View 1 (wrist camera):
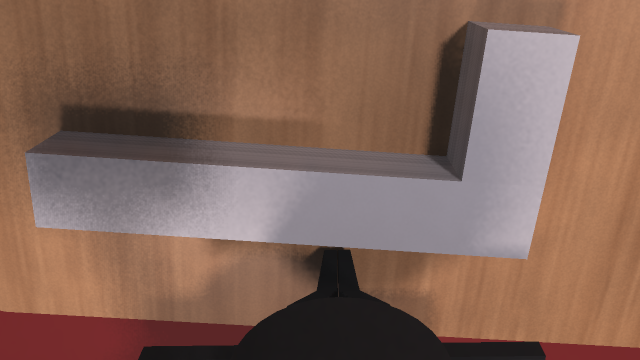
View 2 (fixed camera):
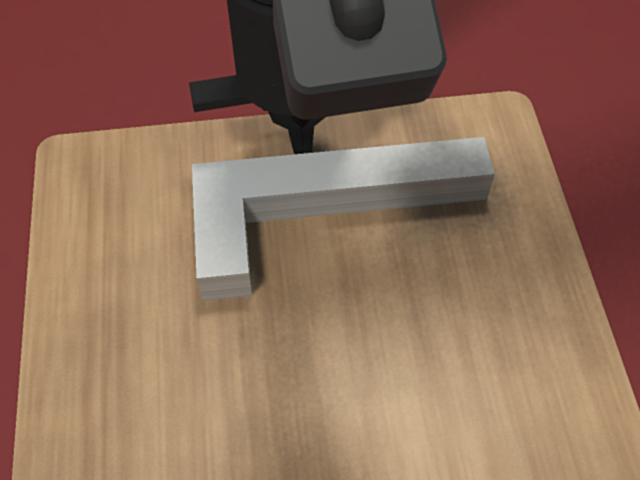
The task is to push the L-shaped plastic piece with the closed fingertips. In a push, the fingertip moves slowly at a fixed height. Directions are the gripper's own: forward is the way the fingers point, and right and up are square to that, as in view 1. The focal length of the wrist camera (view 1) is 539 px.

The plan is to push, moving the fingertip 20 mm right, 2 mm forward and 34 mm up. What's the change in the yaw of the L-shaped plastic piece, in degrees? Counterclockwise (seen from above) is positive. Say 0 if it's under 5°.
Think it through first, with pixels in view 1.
The push goes from (337, 270) to (400, 172).
In view 1, it goes mostly up.
The center of mass is at (332, 174). Projected to the push's height, it's at (332, 167).
The push's line passes right of the center of mass.
Pushing up, right of the center of mass, turns it counterclockwise.
Answer: 16

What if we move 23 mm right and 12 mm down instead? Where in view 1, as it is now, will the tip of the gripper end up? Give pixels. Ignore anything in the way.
(406, 297)

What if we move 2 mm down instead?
(337, 274)

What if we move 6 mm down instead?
(338, 286)

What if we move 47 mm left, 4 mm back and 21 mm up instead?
(184, 223)

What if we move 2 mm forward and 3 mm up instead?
(337, 259)

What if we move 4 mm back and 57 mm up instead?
(334, 108)
